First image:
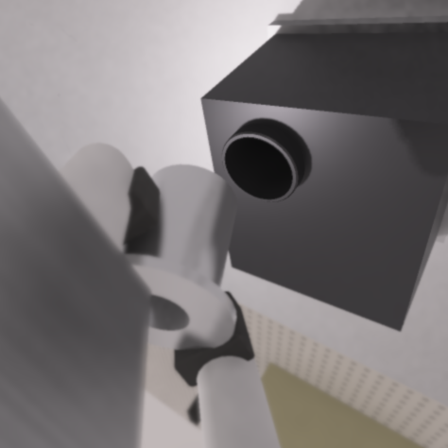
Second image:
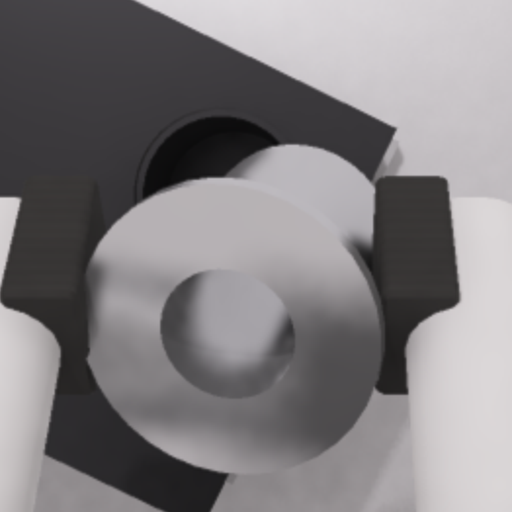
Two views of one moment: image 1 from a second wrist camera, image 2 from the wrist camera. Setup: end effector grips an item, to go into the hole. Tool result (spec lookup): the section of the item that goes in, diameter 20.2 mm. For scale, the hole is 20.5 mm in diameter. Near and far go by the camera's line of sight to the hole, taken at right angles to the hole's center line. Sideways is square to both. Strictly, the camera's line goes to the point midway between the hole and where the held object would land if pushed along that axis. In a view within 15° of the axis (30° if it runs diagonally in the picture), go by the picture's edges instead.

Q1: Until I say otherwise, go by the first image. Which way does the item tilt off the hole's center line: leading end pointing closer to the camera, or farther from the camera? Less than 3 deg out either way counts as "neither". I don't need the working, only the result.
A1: farther
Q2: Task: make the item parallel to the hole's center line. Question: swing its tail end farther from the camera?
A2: yes
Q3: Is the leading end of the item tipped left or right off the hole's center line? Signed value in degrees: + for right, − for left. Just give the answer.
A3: -19
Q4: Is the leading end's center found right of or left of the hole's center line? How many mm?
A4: left, 7.1 mm
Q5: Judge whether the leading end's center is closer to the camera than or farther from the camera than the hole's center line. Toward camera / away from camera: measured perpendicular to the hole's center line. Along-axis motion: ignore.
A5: closer
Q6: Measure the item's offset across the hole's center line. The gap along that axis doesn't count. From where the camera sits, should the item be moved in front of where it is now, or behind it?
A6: behind
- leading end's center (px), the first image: (190, 200)
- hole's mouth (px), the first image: (257, 169)
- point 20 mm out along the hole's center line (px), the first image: (218, 215)
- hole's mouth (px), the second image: (221, 194)
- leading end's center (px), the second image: (298, 236)
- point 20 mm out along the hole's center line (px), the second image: (208, 190)
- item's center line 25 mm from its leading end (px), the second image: (236, 322)
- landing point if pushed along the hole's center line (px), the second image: (301, 233)
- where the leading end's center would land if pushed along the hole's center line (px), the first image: (253, 132)
